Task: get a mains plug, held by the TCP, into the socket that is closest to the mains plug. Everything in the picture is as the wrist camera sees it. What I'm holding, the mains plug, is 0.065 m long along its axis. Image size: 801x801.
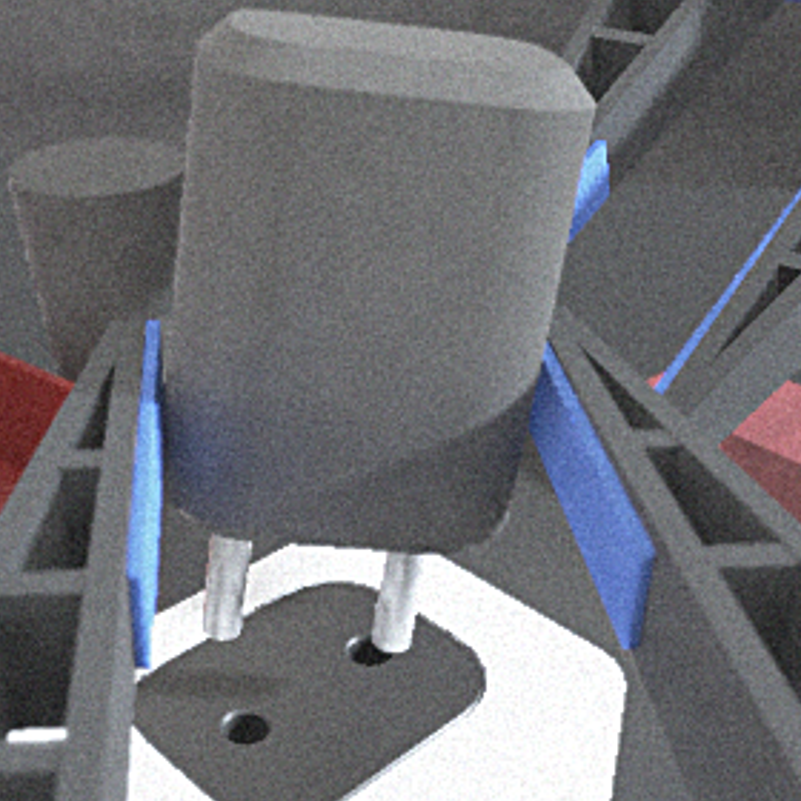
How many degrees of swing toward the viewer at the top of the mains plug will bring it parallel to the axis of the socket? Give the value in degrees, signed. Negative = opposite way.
6
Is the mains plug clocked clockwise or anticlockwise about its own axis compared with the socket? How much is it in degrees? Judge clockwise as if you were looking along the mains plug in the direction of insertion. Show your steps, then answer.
Across its tip, its midline runs from [201, 631] to [408, 645]
Matched to the socket, that would run from [225, 671] to [378, 608]
So it's rolled about 38° clockwise
Answer: 38° clockwise
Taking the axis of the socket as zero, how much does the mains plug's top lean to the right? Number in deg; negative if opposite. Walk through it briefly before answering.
Tip at [305, 638]
50 mm back along its center line: [371, 201]
If it were straight, that would be at [299, 213]
The difference has a component of 73.8 px to the right
At about 10.61 px/mm, that's 73.8 / 10.61 = 7.0 mm
Its top leans asin(7.0 / 50) = 8° that way, so its tip points to the left
Answer: 8
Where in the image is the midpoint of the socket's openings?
[309, 686]
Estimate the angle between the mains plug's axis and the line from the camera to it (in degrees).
57
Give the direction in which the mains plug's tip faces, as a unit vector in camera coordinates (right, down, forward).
[-0.11, 0.92, 0.39]
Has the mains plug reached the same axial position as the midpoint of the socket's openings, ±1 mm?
no
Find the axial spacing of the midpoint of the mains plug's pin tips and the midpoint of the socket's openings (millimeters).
7.7
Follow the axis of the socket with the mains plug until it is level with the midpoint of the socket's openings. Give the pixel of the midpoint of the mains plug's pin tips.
[306, 692]
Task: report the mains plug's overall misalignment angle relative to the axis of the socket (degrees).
10
